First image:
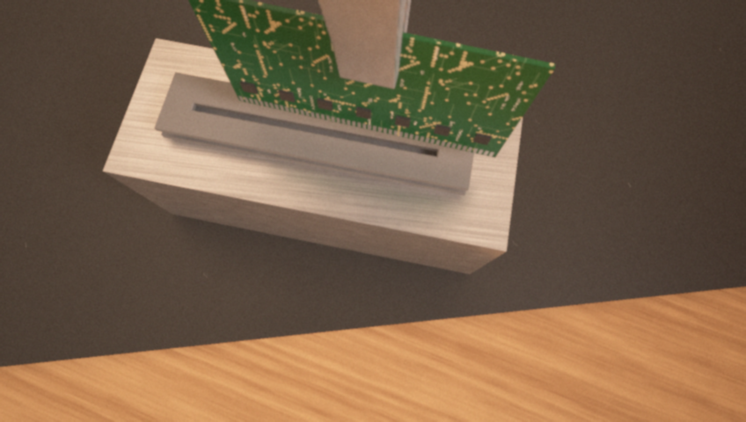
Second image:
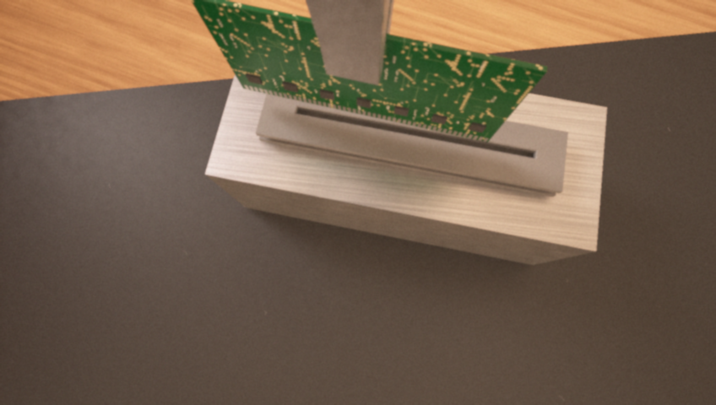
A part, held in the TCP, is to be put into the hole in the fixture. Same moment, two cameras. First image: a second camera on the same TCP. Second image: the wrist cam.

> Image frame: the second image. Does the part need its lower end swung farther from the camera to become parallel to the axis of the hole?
no

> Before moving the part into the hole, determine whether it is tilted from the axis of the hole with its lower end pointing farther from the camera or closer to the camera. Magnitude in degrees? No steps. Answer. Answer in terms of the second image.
1.6° farther

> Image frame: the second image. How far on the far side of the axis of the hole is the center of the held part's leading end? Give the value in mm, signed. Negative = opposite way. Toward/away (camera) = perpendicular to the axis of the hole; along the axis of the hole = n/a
0.4

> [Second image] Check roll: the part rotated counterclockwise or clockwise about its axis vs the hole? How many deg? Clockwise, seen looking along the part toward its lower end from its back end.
2.0° clockwise

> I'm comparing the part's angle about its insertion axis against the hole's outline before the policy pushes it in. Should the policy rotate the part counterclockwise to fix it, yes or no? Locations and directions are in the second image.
Yes.

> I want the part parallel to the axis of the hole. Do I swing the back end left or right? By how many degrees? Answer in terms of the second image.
0.2° right
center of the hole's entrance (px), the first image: (313, 129)
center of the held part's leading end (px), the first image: (365, 127)
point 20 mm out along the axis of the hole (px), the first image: (306, 103)
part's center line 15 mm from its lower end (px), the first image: (365, 106)
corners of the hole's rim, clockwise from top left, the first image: (196, 103), (435, 148), (434, 155), (194, 110)
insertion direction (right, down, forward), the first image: [-0.01, 0.28, 0.96]
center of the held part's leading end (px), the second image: (363, 113)
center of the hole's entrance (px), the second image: (414, 131)
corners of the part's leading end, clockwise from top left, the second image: (250, 86), (481, 137), (480, 141), (249, 90)
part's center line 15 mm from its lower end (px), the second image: (363, 96)
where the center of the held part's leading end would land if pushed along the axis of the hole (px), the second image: (363, 123)
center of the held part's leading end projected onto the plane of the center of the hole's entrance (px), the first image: (365, 138)

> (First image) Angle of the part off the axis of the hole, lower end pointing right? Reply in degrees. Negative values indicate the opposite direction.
-0.7
